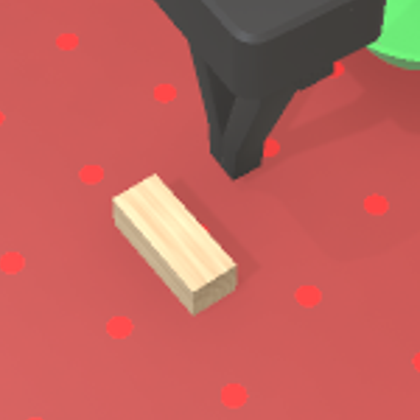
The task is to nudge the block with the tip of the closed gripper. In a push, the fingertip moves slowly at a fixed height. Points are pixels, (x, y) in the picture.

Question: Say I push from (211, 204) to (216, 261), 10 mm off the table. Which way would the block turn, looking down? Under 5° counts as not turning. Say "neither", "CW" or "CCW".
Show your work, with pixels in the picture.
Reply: In the picture, it goes mostly down.
The center of mass is at (173, 243).
The push's line passes right of the center of mass.
Pushing down, right of the center of mass, turns it clockwise.
Answer: CW
